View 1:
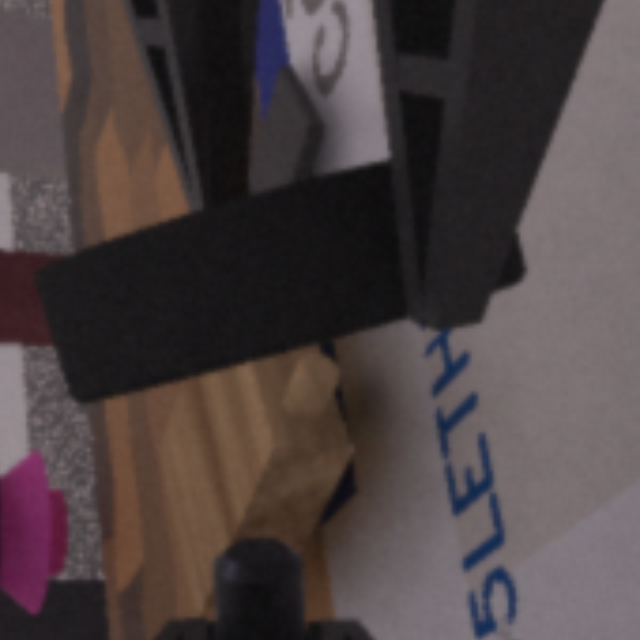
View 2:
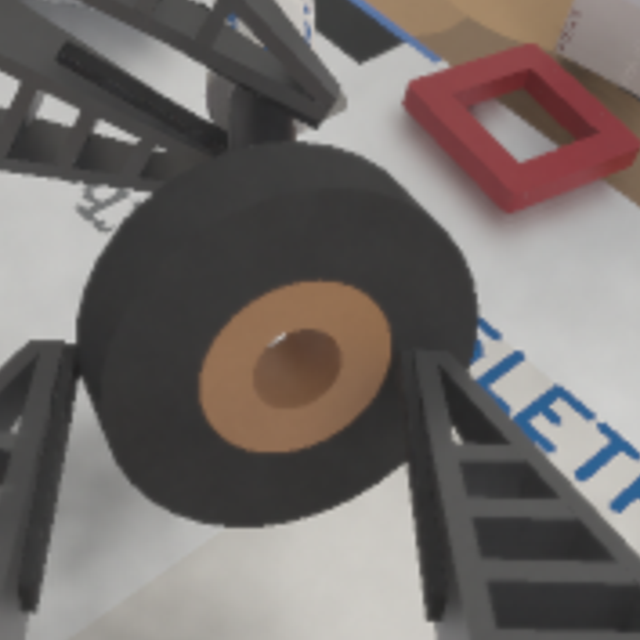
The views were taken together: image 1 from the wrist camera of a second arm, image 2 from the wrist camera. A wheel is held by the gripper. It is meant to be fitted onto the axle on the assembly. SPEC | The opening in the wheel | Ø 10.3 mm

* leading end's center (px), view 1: [297, 343]
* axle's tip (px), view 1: [256, 551]
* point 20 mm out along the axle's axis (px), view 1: [246, 353]
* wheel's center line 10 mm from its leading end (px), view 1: [269, 236]
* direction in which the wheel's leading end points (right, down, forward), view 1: [0.26, 0.95, 0.17]
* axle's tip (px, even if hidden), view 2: [261, 180]
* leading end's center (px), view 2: [259, 311]
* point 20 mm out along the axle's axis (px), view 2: [261, 274]
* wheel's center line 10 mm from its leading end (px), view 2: [290, 359]
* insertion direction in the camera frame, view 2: [0.00, -0.59, 0.80]
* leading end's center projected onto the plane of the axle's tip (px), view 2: [260, 216]
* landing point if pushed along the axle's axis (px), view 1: [304, 539]

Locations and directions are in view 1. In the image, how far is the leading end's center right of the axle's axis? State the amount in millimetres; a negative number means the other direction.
+4.8

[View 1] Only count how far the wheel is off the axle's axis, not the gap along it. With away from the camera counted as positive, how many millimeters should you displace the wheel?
-2.2 mm

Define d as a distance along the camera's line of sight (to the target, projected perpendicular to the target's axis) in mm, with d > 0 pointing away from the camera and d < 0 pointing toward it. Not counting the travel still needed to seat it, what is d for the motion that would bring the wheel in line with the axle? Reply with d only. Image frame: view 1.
-2.2

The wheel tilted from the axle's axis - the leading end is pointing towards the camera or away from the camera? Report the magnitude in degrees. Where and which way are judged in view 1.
towards, 16 degrees

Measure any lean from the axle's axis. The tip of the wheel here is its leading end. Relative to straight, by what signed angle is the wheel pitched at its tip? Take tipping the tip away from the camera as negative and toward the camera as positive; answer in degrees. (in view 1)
+16°

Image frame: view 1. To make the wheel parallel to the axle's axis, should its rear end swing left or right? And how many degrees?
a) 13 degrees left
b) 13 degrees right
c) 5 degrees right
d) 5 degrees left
b

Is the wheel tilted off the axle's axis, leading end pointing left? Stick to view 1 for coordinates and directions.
no
